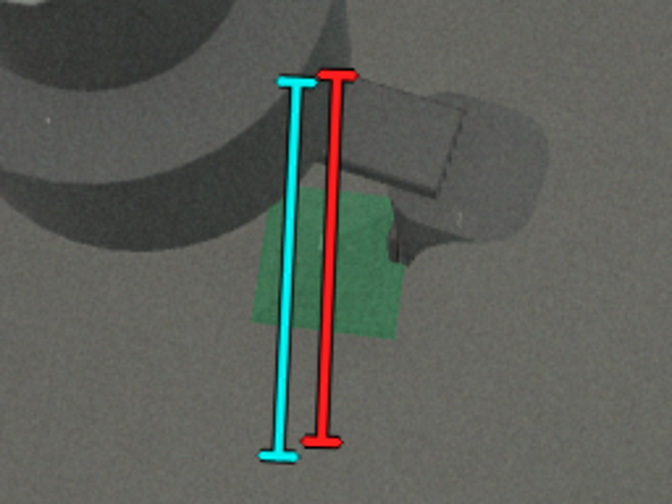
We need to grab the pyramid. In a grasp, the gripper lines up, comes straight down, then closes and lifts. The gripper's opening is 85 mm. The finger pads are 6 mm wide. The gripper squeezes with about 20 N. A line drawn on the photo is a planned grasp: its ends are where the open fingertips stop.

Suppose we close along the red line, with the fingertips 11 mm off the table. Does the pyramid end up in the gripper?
No.
